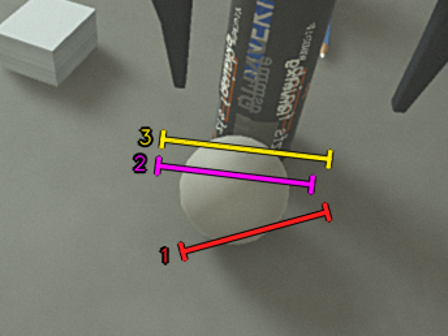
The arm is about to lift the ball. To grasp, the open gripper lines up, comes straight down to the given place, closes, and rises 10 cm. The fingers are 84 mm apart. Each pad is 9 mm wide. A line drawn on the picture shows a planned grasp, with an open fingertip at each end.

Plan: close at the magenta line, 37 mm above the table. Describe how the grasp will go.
It's held firmly, and lifts cleanly.
